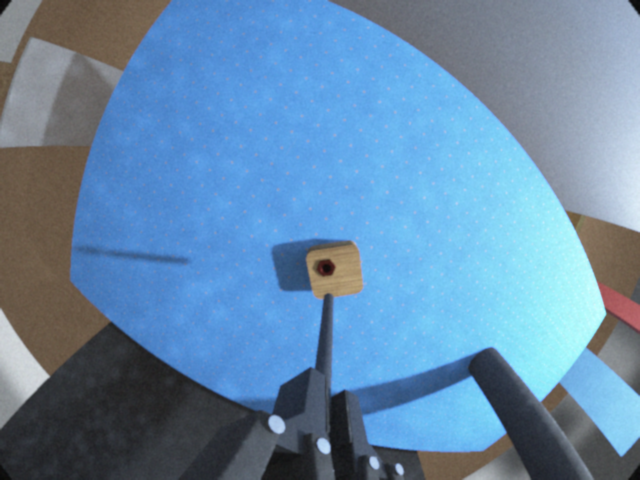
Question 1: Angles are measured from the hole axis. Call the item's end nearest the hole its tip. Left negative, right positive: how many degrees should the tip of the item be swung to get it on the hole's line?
-3°

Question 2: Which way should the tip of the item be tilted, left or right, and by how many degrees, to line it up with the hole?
Left, 3 degrees

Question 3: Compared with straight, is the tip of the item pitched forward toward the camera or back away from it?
The tip is pitched back away from the camera.

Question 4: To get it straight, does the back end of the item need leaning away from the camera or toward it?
Away from the camera

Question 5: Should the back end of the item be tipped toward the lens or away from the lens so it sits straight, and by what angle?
Away from the lens, 5°

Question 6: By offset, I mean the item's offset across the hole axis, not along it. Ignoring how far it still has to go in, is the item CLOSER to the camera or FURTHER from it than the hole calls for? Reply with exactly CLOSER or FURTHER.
FURTHER

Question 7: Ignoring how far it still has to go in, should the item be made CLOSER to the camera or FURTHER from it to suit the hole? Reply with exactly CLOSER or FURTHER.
CLOSER

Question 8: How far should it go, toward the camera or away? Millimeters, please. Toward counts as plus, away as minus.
+4.7 mm
